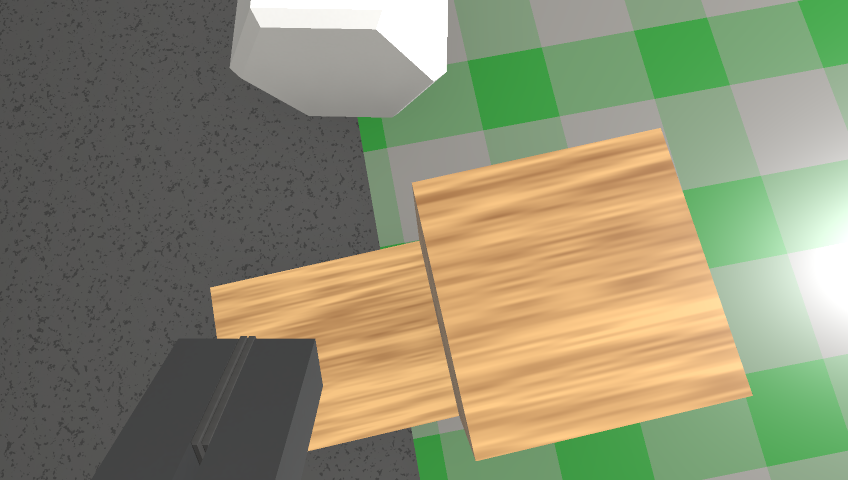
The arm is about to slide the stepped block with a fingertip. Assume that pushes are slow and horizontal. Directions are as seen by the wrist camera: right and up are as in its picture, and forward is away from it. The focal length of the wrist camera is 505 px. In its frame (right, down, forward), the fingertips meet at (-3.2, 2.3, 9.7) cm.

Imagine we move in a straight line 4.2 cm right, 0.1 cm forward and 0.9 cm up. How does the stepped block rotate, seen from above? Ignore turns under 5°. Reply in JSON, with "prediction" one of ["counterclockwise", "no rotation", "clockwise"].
{"prediction": "no rotation"}
